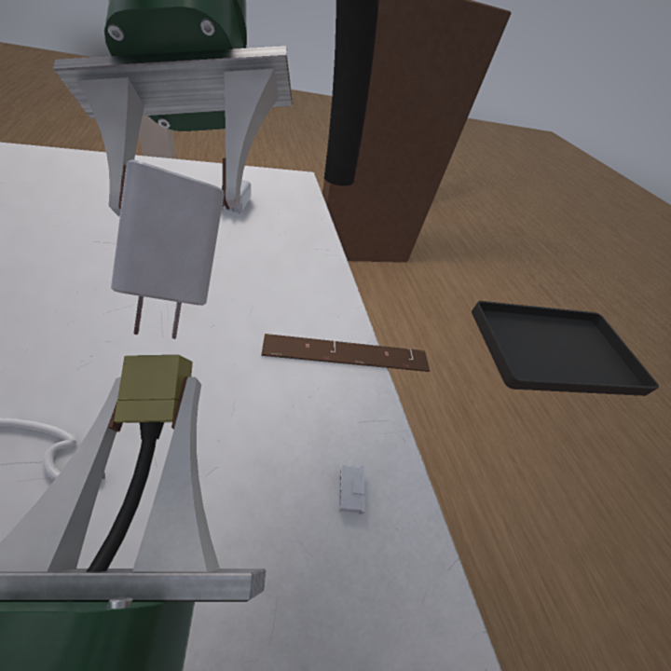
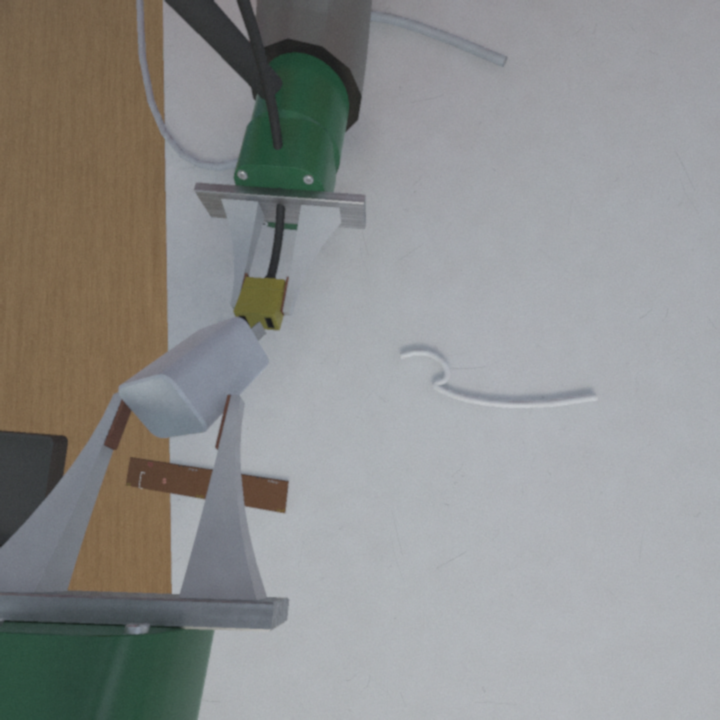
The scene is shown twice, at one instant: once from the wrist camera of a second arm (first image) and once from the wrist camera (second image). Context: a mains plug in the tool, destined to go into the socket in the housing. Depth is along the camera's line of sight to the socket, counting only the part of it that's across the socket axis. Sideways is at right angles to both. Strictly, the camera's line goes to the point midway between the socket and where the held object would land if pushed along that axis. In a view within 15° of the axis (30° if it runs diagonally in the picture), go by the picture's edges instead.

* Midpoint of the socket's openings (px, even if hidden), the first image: [160, 358]
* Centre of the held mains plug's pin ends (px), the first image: [155, 335]
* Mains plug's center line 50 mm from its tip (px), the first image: [174, 202]
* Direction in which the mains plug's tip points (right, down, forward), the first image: [-0.20, 0.97, 0.11]
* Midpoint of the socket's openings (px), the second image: [256, 322]
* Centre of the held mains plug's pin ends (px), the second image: [252, 330]
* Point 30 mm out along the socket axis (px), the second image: [239, 375]
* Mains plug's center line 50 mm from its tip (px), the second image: [176, 396]
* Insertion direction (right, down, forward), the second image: [0.10, -0.84, 0.53]
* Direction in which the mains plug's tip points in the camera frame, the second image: [0.31, -0.54, 0.79]
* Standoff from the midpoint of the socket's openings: 8 mm
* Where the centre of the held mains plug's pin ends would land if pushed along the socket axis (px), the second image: [256, 317]
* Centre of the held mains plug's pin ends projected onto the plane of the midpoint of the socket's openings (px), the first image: [152, 356]
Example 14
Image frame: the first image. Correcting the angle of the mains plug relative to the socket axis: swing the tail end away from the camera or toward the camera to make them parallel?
Away
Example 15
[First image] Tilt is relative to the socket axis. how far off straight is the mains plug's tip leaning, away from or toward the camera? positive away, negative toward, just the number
+26°
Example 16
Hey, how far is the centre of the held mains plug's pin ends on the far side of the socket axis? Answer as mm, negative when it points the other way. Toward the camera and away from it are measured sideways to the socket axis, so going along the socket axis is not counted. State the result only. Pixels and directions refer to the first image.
-3
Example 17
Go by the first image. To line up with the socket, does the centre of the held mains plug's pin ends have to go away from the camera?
Yes
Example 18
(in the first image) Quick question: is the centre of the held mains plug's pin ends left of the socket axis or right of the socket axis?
Left
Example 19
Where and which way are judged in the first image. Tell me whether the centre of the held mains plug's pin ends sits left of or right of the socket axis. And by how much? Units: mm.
Left, 3 mm
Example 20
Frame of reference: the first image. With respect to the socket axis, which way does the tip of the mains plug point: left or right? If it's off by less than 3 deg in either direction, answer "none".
none
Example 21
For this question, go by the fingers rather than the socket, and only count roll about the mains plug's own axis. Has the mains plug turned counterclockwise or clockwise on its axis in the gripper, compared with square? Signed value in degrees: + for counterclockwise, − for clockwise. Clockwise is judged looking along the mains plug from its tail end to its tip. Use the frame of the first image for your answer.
25
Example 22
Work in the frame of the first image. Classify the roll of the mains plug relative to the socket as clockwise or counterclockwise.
Counterclockwise
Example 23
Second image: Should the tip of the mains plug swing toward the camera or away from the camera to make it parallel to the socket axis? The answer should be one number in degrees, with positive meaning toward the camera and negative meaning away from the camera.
16
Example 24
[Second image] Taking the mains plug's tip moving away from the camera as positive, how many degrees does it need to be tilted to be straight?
-16°
